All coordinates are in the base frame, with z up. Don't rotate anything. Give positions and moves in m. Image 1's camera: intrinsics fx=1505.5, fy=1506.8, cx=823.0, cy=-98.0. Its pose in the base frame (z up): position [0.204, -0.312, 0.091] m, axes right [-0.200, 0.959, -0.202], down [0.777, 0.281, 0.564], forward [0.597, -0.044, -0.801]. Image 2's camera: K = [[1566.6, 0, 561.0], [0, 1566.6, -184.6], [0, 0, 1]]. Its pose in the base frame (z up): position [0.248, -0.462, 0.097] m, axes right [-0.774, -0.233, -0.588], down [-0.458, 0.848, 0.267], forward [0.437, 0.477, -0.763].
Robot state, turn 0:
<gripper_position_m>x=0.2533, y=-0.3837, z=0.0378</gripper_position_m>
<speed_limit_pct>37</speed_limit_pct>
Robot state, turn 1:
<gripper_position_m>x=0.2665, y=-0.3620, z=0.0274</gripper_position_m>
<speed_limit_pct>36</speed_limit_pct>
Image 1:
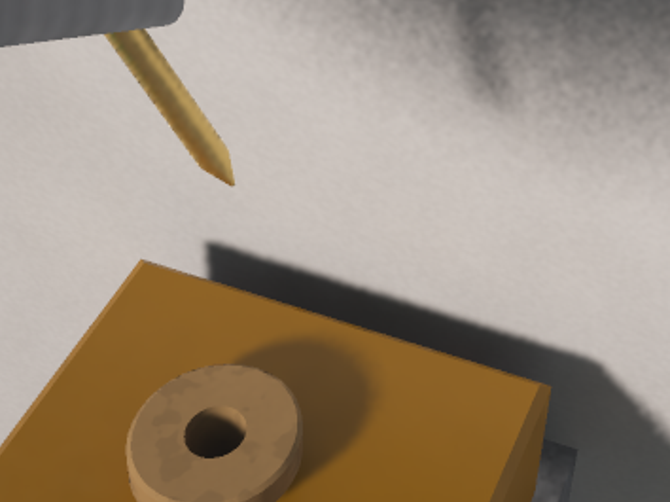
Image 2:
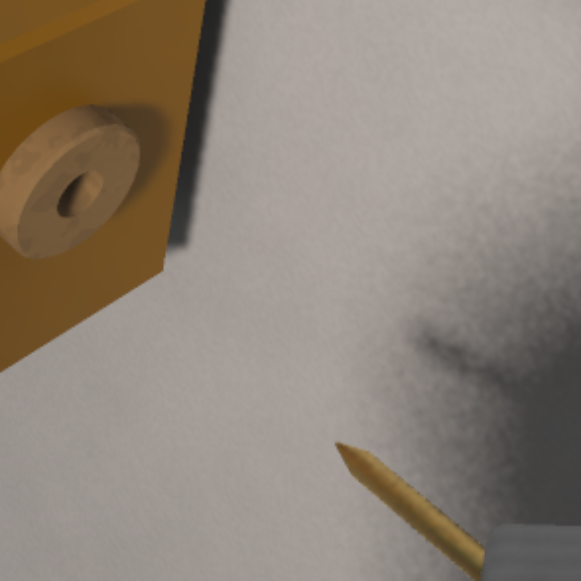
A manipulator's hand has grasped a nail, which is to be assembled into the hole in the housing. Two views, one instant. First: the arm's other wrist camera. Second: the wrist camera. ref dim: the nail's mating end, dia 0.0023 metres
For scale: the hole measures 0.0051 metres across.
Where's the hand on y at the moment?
-0.3620 m
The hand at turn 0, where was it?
x=0.2533, y=-0.3837, z=0.0378
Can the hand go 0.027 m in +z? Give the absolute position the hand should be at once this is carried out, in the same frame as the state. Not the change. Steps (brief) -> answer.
Now at x=0.2665, y=-0.3620, z=0.0274
Move by x=0.0000, y=0.0000, z=0.0270
x: 0.2665 + 0.0000 = 0.2665
y: -0.3620 + 0.0000 = -0.3620
z: 0.0274 + 0.0270 = 0.0544
=> x=0.2665, y=-0.3620, z=0.0544
